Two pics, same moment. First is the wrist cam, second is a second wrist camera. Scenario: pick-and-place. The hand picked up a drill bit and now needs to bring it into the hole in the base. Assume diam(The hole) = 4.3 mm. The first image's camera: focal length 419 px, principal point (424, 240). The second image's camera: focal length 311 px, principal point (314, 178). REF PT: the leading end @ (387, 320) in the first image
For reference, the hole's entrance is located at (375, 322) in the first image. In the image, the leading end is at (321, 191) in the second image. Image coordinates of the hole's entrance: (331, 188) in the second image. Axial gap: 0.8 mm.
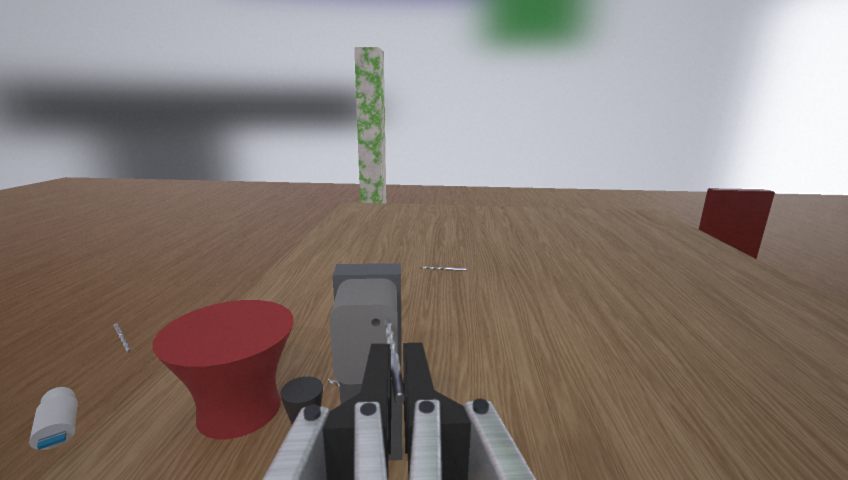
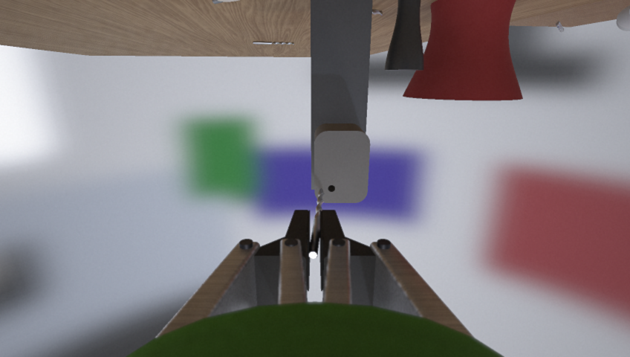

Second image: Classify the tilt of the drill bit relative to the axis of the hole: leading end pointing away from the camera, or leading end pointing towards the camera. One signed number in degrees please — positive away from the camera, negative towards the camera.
-4
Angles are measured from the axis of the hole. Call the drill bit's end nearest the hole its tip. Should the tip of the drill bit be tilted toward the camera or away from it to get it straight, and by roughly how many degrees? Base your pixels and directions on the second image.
Away from the camera, 4°
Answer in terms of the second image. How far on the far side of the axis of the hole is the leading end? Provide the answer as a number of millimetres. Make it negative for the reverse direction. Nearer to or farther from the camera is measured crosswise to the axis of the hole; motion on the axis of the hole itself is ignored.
1
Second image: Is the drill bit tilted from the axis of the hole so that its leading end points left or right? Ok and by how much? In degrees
Right, 5°
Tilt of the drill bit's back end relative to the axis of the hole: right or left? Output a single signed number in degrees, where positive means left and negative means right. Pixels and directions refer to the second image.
5
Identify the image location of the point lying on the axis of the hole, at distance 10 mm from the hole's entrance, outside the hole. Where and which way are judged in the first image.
(374, 333)
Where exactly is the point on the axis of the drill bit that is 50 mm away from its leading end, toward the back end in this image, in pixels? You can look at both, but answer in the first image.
(397, 380)
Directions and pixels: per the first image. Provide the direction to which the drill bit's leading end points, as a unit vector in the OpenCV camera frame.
[-0.15, -0.23, 0.96]
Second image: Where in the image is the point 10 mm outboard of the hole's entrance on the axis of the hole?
(332, 194)
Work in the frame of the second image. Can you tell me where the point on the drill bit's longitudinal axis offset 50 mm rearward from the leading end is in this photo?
(315, 239)
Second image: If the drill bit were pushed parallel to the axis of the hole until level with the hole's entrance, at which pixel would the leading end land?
(321, 190)
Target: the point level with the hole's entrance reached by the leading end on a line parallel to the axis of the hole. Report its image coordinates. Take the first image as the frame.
(387, 319)
